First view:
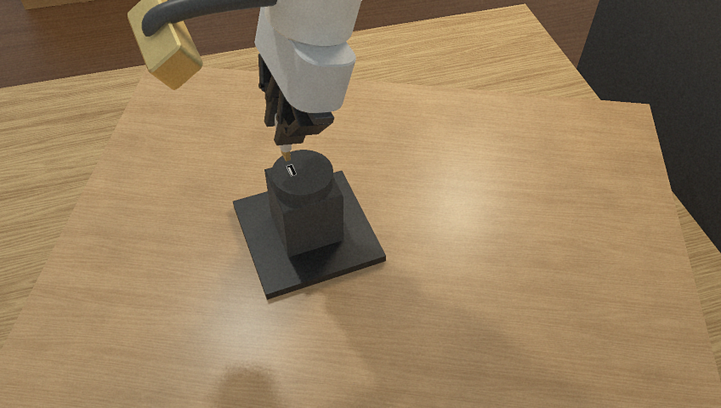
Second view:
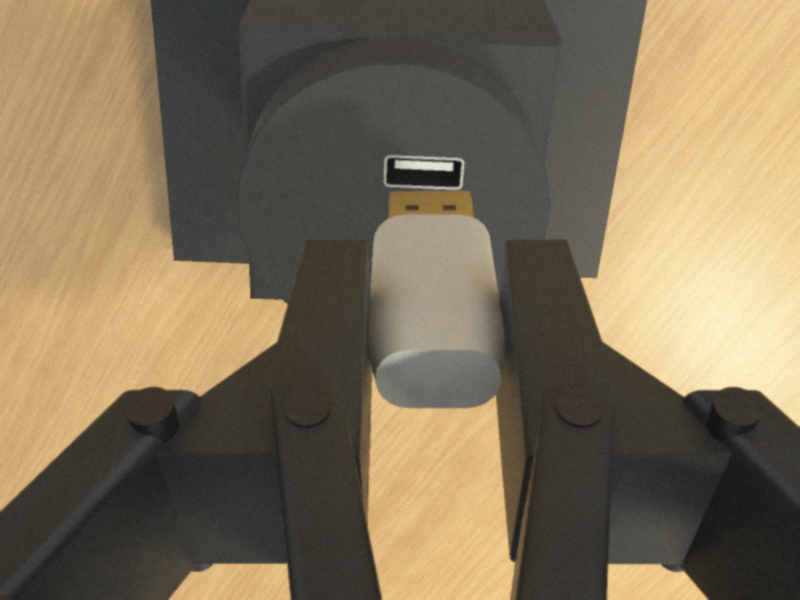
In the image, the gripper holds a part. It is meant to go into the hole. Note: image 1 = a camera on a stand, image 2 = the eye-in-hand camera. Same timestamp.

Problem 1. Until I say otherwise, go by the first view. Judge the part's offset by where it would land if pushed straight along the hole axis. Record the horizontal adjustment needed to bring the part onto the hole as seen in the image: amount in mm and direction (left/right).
3.5 mm right
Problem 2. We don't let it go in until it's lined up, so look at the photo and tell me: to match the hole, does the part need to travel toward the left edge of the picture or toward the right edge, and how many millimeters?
Toward the right edge, 3.5 mm
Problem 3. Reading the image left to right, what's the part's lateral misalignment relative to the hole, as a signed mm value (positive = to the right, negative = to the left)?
-3.5 mm
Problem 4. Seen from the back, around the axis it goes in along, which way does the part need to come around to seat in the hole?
Clockwise
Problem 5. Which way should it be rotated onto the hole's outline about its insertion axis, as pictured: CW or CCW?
CW
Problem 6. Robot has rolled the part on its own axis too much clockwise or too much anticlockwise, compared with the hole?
anticlockwise
